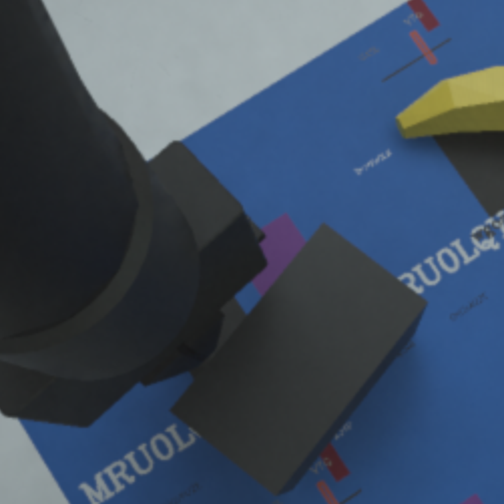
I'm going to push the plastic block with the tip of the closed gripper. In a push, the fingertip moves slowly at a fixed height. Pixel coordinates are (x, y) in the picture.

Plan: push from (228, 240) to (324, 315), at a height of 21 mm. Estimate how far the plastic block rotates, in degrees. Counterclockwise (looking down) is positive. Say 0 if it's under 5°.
-23

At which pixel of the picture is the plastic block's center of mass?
(306, 367)
